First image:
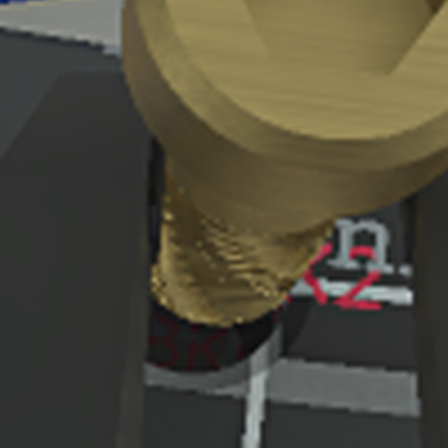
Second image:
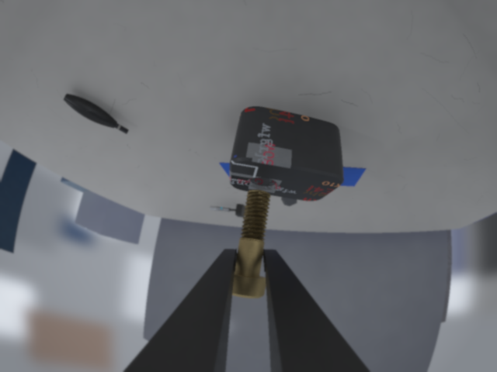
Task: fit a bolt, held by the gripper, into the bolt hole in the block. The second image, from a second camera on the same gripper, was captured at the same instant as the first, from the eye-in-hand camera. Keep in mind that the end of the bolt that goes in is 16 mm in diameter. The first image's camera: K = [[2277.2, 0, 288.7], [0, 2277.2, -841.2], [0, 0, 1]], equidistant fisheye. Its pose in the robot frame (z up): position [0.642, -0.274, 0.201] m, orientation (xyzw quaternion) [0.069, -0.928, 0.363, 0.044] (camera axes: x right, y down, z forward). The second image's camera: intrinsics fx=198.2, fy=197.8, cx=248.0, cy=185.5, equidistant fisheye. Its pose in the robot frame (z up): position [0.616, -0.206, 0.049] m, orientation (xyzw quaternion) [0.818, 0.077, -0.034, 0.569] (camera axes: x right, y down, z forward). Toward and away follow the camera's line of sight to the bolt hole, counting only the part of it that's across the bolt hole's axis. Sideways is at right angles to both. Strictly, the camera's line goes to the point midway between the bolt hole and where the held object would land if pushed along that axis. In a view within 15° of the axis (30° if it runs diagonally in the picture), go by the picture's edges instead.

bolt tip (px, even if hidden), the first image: [216, 241]
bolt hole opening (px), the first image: [192, 276]
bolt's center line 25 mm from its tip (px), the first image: [254, 160]
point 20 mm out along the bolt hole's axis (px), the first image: [216, 217]
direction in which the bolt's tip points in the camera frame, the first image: [-0.14, 0.66, 0.73]
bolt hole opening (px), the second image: [262, 184]
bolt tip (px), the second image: [259, 193]
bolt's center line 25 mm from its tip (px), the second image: [253, 231]
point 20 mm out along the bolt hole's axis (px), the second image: [258, 213]
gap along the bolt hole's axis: 6 mm
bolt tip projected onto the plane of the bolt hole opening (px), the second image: [260, 184]
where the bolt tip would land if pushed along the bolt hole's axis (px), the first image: [209, 259]
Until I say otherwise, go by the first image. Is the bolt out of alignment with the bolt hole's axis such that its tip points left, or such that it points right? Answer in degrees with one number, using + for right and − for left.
-1
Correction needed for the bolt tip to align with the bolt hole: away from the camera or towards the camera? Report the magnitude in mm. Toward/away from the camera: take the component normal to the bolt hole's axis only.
2 mm towards
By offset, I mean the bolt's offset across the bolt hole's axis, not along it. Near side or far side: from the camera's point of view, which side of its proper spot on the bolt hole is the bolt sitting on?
Far side
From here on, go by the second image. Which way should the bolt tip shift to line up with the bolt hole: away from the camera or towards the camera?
towards
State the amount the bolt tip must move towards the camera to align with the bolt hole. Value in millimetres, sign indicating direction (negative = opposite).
2
